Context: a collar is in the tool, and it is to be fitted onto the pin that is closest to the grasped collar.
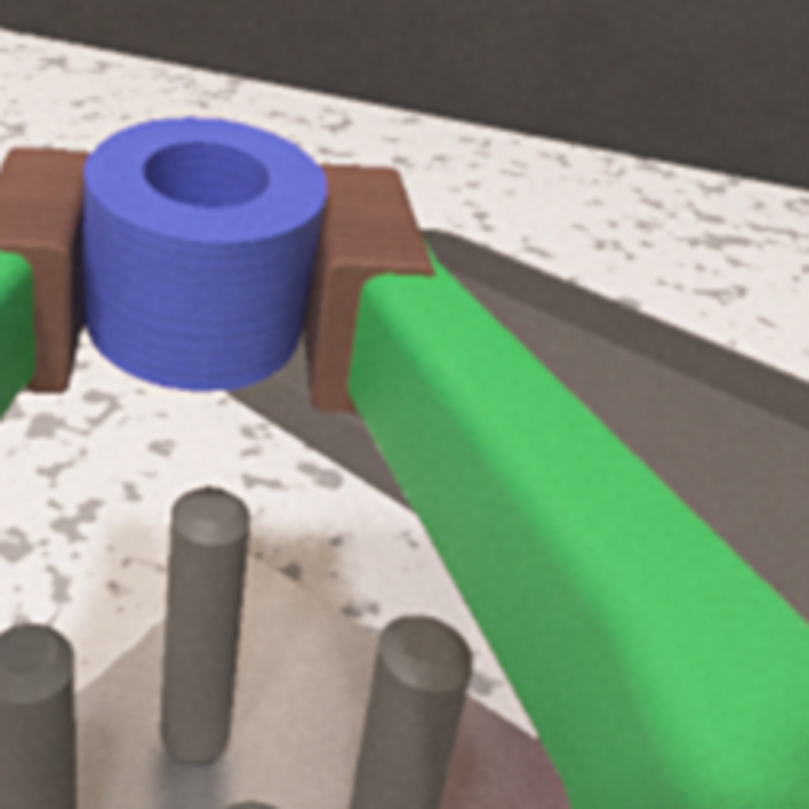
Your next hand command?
Swing the collar's top 6° away from the camera, pivoting on its leading end. Shift the collar 3.6 mm right. Then guide it straight on.

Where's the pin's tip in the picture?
(211, 503)

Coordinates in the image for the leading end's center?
(192, 318)

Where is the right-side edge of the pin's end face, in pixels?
(237, 505)

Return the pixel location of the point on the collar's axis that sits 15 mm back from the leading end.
(202, 206)

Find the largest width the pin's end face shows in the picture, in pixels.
53 px

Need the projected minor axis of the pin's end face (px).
36 px

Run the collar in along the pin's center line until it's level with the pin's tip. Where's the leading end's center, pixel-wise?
(182, 502)

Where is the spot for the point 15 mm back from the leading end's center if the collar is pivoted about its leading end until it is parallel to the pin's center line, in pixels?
(198, 198)
